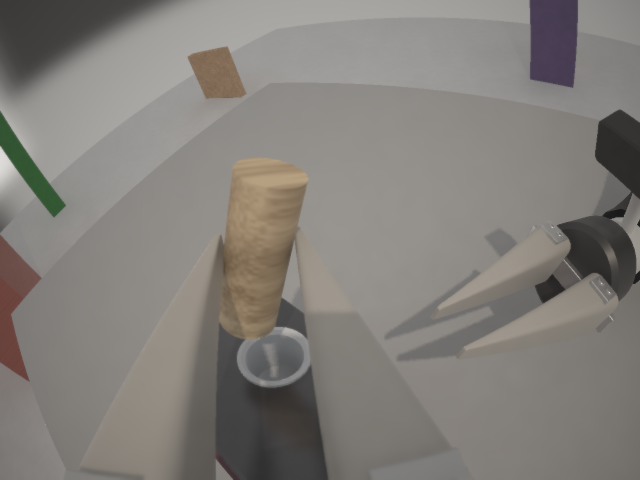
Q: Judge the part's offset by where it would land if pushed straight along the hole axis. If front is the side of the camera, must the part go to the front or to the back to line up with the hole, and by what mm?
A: To the front, 3.1 mm.
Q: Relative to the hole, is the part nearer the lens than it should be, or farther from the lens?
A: Farther
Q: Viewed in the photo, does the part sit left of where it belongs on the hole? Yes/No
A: Yes
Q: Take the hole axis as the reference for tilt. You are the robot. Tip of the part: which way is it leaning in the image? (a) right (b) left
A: b
